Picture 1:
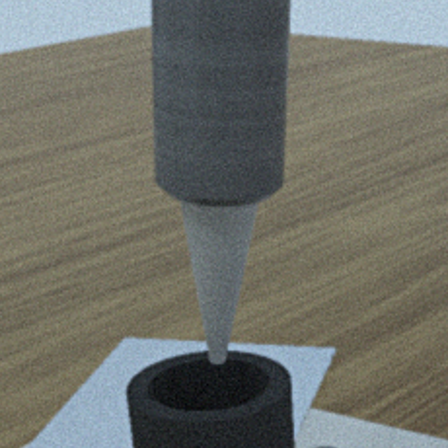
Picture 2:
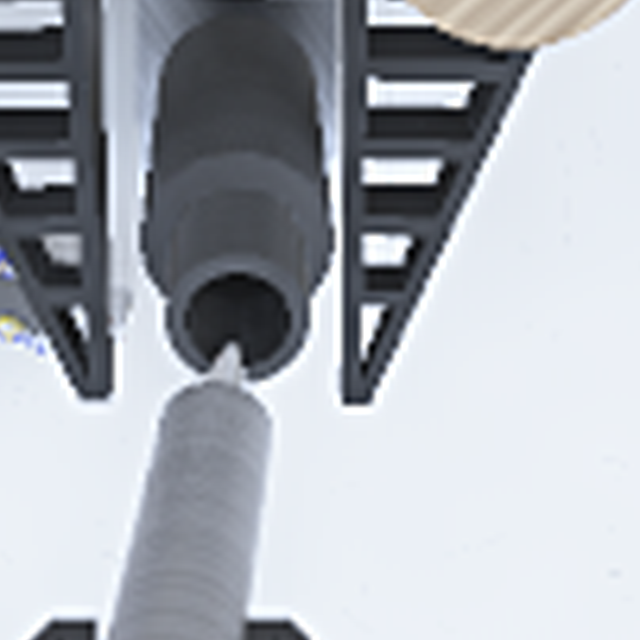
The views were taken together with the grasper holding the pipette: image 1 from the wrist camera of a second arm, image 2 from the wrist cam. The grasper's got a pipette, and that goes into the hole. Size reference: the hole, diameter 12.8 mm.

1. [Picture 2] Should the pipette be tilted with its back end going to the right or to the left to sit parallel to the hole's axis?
right

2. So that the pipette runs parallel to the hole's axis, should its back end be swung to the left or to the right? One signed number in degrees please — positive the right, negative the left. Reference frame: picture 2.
5

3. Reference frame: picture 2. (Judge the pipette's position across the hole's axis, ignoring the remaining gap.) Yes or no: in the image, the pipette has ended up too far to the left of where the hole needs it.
Yes

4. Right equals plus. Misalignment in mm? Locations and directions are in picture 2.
-0.7 mm

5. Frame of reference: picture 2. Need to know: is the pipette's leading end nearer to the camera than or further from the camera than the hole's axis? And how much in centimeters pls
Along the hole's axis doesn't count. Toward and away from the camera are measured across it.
further, 0.33 cm

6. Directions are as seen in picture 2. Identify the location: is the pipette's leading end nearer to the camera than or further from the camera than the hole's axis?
further
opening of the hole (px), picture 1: (209, 383)
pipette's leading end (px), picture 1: (217, 360)
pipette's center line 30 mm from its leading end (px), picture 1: (220, 71)
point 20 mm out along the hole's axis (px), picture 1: (192, 196)
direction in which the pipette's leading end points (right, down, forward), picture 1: [-0.04, 0.88, 0.48]
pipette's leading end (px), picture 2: (231, 350)
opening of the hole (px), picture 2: (237, 321)
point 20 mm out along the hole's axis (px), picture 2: (238, 404)
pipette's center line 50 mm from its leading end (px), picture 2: (185, 591)
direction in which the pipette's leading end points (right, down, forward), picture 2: [0.09, -0.53, 0.84]
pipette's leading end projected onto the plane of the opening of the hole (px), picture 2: (231, 345)
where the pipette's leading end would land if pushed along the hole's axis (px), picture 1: (218, 370)
